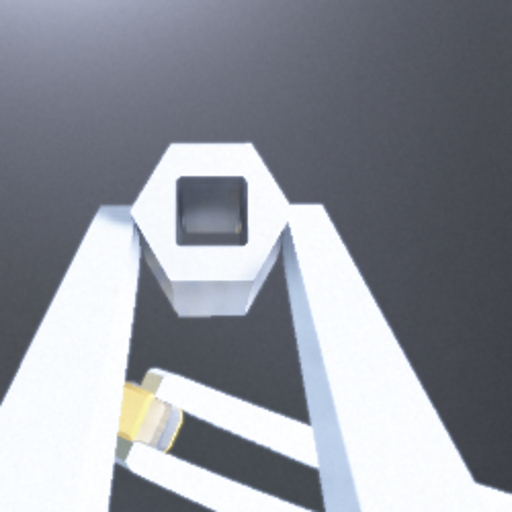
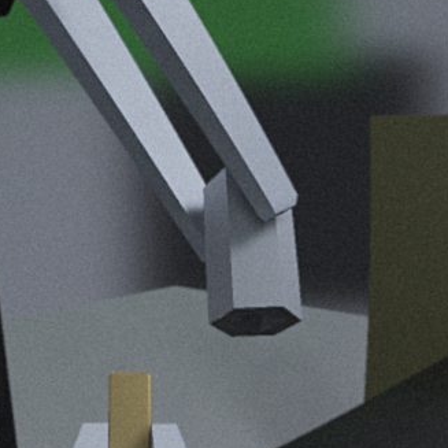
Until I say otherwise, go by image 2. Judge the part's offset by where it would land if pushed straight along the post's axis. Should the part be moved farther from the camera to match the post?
Yes
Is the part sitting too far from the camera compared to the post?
No
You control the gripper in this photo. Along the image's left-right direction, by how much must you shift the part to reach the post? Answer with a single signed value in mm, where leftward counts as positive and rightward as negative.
+29.5 mm
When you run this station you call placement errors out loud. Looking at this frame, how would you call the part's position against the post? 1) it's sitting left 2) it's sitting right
2
